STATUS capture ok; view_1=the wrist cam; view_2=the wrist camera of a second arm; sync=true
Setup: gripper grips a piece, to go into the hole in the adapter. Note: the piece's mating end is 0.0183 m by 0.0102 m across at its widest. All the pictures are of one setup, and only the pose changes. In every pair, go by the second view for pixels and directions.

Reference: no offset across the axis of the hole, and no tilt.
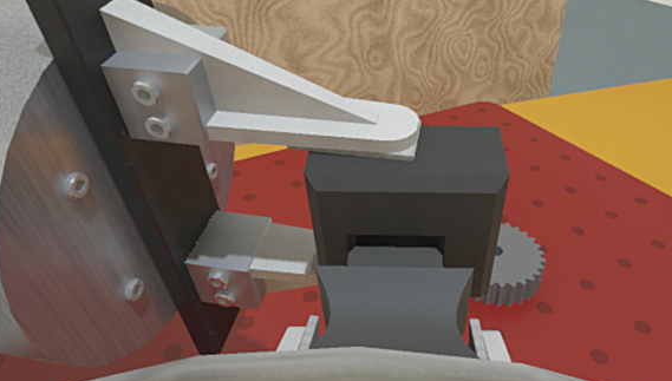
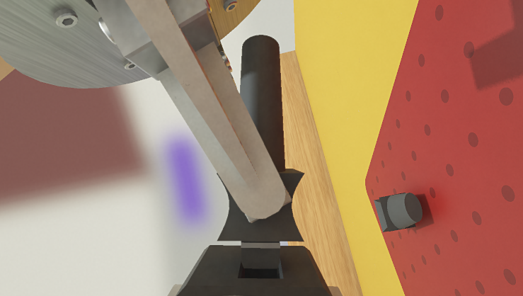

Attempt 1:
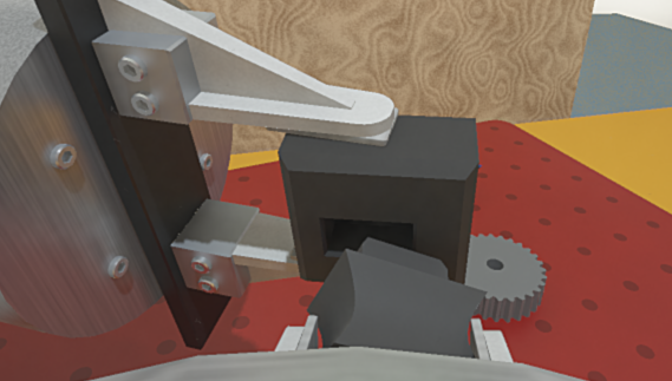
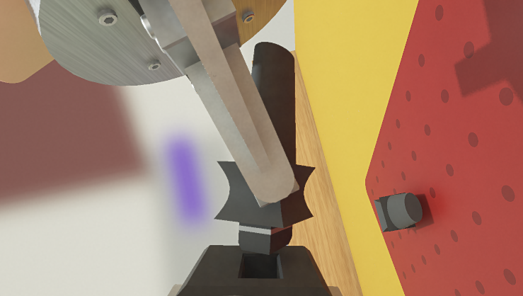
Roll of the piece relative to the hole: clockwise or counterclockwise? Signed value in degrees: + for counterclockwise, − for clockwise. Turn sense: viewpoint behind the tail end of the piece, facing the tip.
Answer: -25
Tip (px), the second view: x=266, y=246
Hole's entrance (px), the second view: x=260, y=264
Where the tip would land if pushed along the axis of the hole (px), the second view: x=266, y=257
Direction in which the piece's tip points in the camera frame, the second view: [-0.05, 1.00, -0.01]

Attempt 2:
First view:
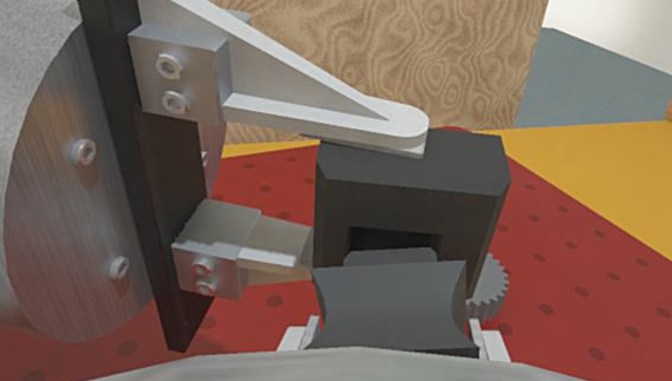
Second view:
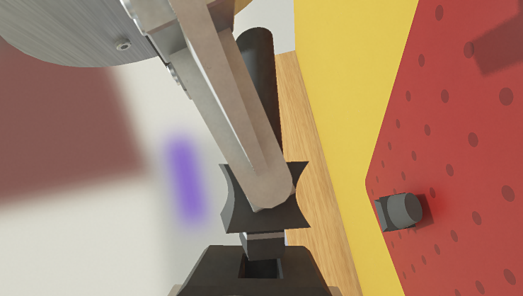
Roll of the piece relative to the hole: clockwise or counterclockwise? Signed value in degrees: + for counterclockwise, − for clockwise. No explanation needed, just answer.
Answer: 11
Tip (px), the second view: x=260, y=250
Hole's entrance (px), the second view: x=260, y=264
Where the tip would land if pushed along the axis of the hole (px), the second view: x=260, y=264
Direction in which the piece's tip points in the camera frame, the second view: [0.04, 1.00, 0.03]

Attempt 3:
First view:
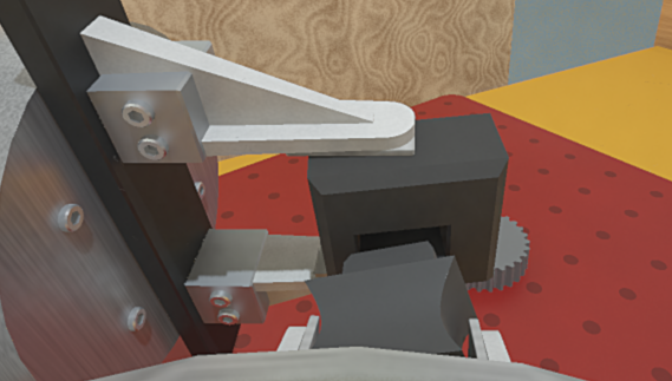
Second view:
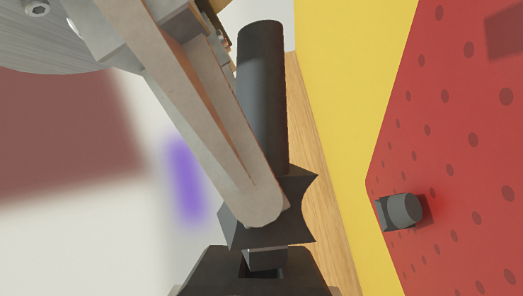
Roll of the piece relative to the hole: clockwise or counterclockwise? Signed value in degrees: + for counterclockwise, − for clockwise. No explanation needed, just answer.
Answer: 15
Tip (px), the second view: x=259, y=256
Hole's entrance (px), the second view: x=260, y=264
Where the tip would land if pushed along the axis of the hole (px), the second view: x=259, y=267
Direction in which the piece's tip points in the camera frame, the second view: [0.01, 0.98, 0.17]
